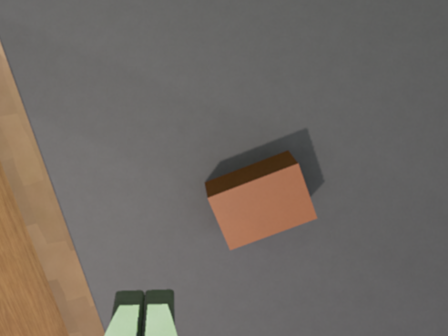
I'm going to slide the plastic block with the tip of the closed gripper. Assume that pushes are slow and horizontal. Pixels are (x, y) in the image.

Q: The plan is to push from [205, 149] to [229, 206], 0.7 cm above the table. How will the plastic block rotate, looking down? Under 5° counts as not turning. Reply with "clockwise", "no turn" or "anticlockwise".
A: anticlockwise
